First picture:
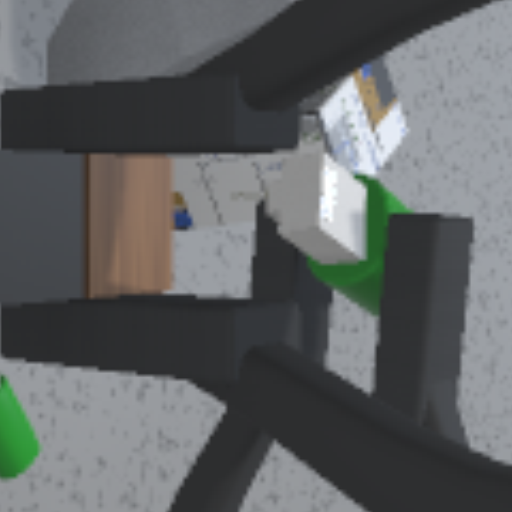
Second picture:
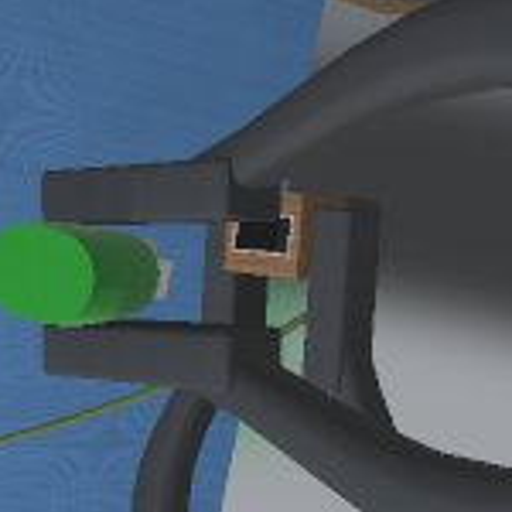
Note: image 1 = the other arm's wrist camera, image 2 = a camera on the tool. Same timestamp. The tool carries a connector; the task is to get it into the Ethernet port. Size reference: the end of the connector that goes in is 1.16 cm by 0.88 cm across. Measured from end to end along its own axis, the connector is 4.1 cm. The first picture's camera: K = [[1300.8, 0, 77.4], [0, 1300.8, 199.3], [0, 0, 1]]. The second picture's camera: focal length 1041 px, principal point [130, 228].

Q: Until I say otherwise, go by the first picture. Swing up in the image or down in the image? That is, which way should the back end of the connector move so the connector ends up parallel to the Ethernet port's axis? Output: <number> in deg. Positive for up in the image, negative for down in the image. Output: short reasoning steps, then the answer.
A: Leading end at [300, 191]
20 mm back along its center line: [359, 237]
If it were straight, that would be at [368, 192]
The difference has a component of 45.5 px down in the image
At about 6.51 px/mm, that's 45.5 / 6.51 = 7.0 mm
Its back end leans asin(7.0 / 20) = 20° that way, so its leading end points up in the image
So: +20
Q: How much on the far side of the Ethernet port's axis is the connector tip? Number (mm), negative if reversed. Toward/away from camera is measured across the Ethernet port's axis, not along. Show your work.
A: The first picture: leading end at [300, 191], Ethernet port at [123, 223]
The second picture: leading end at [138, 270], Ethernet port at [262, 233]
Let g be the gap along the axis, d the offset away from the first picture's camera, and s the offset downward in the first picture
s ≈ -4.1 mm
In the first picture it looks 25.3 mm out along the axis: 0.63 g - 0.78 d - 0.02 s = 25.3
In the second picture it looks 6.9 mm across the axis (down is positive): -1.0 d + 0.08 s = 6.9
Solving: g = 31.1 mm, d = -7.2 mm
So: -7.2
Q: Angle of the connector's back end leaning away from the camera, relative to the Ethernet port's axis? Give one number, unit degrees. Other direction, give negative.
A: +3
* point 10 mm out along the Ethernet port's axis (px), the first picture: [170, 222]
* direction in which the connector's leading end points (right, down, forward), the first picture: [-0.58, -0.35, -0.74]
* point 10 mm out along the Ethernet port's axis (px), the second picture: [232, 232]
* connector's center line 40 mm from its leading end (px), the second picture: [40, 273]
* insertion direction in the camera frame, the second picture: [0.65, 0.02, 0.76]
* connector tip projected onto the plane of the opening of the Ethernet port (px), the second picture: [241, 268]
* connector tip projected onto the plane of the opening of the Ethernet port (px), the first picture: [168, 190]
